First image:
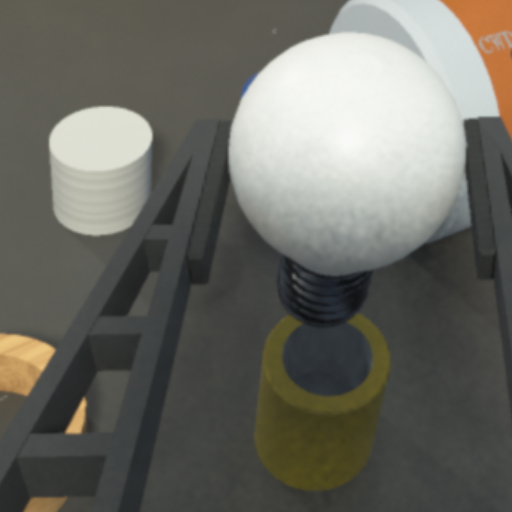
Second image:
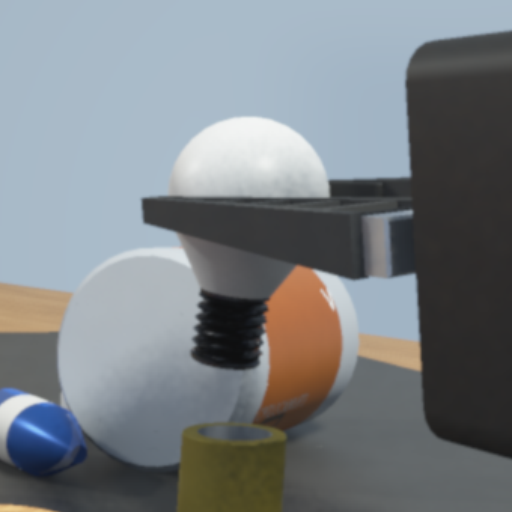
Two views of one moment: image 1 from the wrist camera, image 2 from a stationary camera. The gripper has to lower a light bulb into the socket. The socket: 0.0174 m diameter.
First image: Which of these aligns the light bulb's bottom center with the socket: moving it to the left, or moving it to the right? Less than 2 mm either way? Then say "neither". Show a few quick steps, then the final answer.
Bottom at [322, 288], socket at [327, 355]
Gap along the axis ≈ 16.8 mm
Pushed straight in, it lands at [313, 347]
Its miss has a component of 15.8 px to the left
Scale that way ≈ 5.21 px/mm
Offset = 15.8 / 5.21 = 3.0 mm
So: Right

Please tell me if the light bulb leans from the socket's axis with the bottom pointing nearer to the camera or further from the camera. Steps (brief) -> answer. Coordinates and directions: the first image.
If it were straight, the light bulb would be seen about 41° from end-on
It's seen about 33° from end-on
Its top leans 41 - 33 = 8° nearer to the camera, so its bottom points further from the camera
So: Further

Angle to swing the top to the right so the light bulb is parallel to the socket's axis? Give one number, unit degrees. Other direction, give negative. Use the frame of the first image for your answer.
-1

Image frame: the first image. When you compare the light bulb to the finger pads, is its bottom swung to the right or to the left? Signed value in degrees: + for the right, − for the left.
-9

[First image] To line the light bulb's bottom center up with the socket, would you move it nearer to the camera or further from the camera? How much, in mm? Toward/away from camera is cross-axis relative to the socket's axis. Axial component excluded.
Nearer, 1.4 mm

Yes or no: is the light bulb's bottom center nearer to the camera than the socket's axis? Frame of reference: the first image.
No

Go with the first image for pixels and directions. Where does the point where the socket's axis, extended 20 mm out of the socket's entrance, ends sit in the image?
[339, 284]

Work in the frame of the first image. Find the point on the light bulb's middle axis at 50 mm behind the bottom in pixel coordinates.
[358, 100]

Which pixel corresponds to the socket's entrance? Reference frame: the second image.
[234, 432]

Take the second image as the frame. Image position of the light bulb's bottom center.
[225, 360]

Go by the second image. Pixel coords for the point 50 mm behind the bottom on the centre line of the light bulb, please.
[256, 149]

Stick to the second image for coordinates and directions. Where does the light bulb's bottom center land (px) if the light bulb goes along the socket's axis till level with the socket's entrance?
[220, 432]
